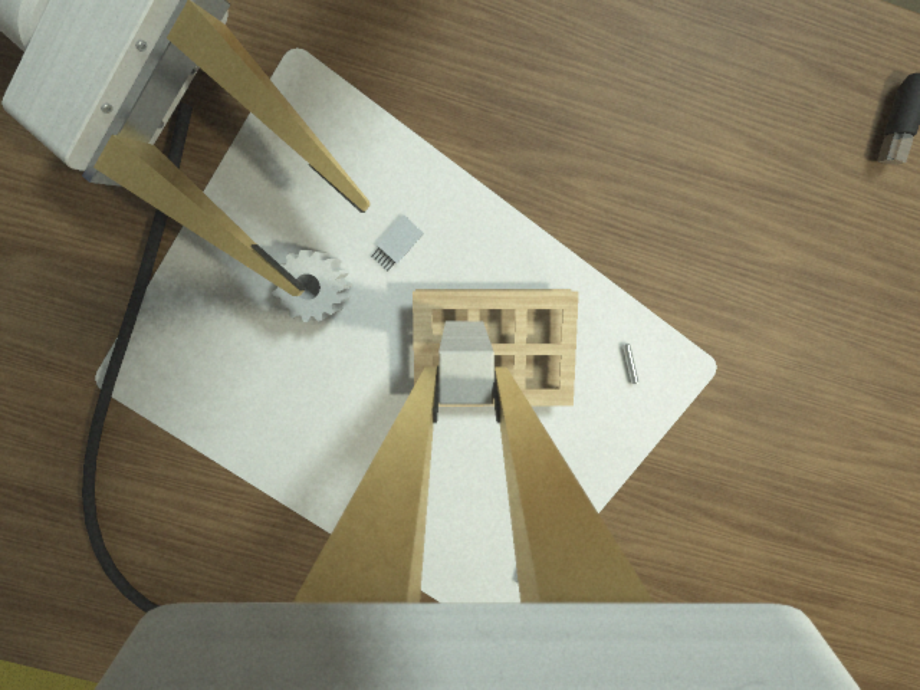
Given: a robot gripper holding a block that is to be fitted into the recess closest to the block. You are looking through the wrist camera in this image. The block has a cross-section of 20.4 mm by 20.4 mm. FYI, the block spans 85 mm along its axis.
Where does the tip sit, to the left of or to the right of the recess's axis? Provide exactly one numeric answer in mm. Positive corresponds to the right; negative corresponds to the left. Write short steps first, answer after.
Tip at [464, 339], recess at [450, 326]
Gap along the axis ≈ 23.3 mm
Pushed straight in, it lands at [463, 332]
Its miss has a component of 13.7 px to the right
Scale that way ≈ 1.67 px/mm
Offset = 13.7 / 1.67 = 8.2 mm
Final answer: 8.2
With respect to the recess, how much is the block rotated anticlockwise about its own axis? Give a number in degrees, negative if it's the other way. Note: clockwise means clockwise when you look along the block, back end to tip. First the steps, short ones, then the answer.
Across its tip, its midline runs from [446, 339] to [481, 339]
Matched to the recess, that would run from [446, 339] to [481, 339]
So it's rolled about 0°
Final answer: 0
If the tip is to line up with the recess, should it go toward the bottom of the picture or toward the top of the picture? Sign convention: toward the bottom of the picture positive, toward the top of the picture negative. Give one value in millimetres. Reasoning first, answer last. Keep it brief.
Tip at [464, 339], recess at [450, 326]
Gap along the axis ≈ 23.3 mm
Pushed straight in, it lands at [463, 332]
Its miss has a component of 6.0 px toward the bottom of the picture
Scale that way ≈ 1.65 px/mm
Offset = 6.0 / 1.65 = 3.6 mm
Final answer: -3.6
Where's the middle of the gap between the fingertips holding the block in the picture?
[465, 371]
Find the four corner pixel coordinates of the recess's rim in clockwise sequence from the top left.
[432, 308], [467, 308], [467, 344], [432, 344]
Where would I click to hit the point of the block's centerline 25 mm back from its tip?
[464, 348]
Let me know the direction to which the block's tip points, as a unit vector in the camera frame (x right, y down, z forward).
[0.00, -0.19, 0.98]
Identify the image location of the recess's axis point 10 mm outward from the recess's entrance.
[449, 329]
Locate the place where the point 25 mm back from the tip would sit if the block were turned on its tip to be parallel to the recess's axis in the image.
[464, 348]
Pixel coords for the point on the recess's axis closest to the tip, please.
[449, 332]
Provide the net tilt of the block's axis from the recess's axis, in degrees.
0 degrees
